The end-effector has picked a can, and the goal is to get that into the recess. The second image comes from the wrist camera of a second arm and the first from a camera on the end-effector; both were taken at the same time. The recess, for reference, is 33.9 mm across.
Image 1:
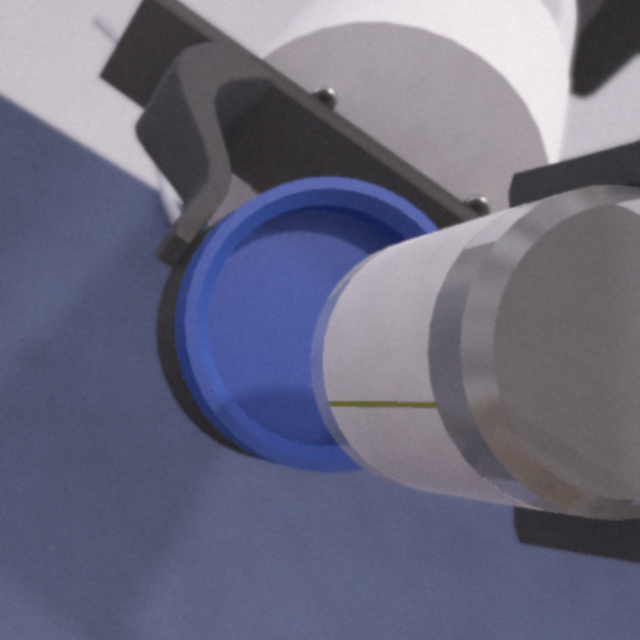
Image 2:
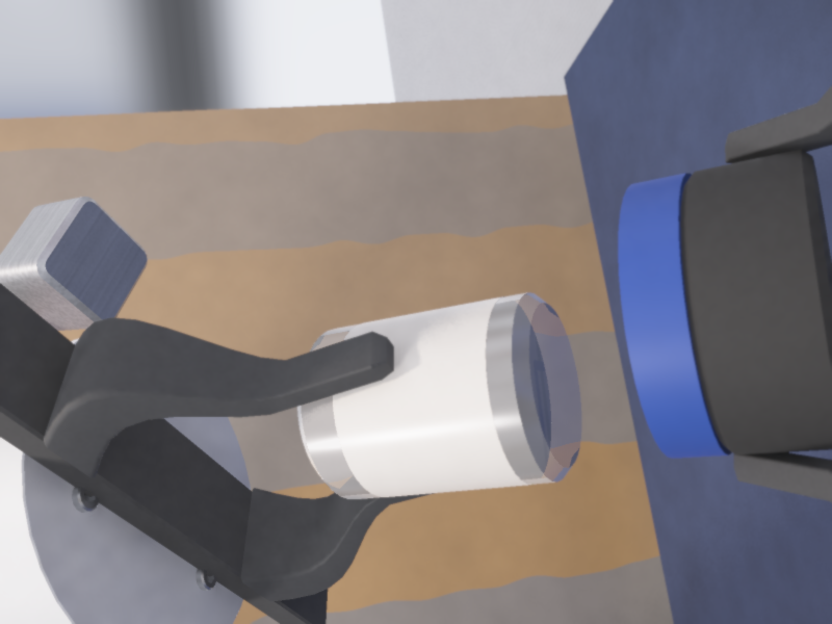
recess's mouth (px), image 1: (330, 324)
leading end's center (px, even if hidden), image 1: (421, 365)
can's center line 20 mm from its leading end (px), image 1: (507, 359)
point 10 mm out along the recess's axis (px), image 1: (356, 320)
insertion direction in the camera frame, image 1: [-0.10, 0.01, 0.99]
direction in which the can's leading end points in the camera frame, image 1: [-0.16, 0.02, 0.99]
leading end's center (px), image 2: (557, 384)
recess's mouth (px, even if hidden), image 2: (657, 319)
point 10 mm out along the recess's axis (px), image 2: (592, 327)
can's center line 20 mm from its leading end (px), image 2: (444, 399)
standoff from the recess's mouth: 17.1 mm
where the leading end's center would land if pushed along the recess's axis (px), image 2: (666, 373)
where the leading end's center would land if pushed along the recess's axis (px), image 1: (371, 367)
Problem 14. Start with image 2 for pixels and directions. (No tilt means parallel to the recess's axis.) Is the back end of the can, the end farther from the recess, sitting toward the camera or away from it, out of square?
Toward the camera
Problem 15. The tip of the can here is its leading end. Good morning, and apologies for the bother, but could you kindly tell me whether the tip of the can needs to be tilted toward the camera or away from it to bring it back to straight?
Toward
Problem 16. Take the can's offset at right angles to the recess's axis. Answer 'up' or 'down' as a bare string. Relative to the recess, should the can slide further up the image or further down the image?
up
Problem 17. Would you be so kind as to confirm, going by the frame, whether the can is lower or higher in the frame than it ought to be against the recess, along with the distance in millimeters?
Lower, 8.2 mm
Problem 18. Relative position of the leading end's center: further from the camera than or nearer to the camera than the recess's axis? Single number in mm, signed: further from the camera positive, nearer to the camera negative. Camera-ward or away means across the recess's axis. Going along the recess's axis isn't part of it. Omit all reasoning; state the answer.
1.3
